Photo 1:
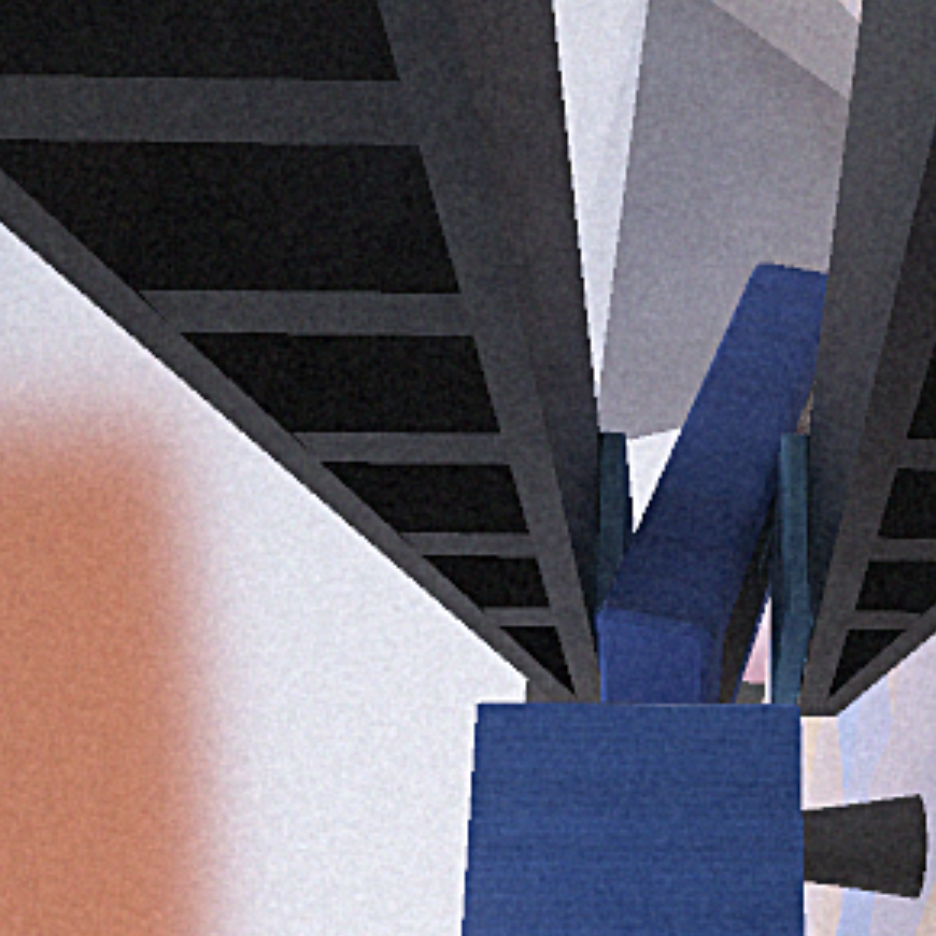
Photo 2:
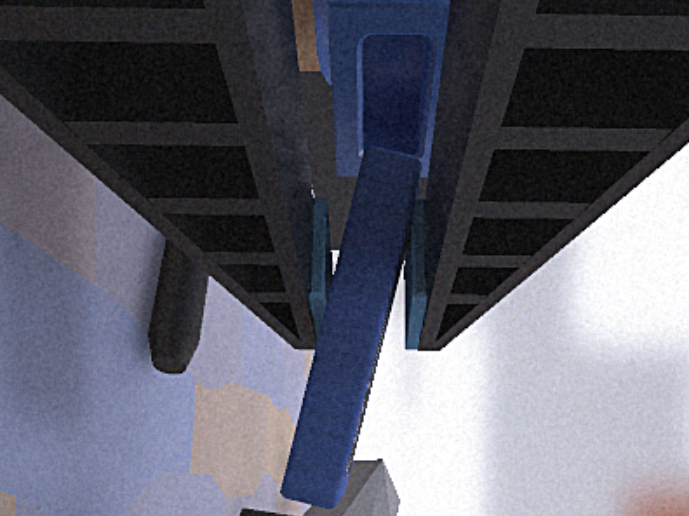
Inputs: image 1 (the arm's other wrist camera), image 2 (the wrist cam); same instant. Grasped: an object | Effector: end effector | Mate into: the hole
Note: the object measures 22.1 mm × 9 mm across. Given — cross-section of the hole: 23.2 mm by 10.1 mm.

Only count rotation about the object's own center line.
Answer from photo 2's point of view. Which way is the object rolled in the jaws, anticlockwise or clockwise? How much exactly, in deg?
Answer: 2.3° anticlockwise

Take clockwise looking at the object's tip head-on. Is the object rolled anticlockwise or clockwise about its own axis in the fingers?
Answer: Clockwise

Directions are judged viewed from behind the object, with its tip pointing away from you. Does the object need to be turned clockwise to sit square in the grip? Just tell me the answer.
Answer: Yes
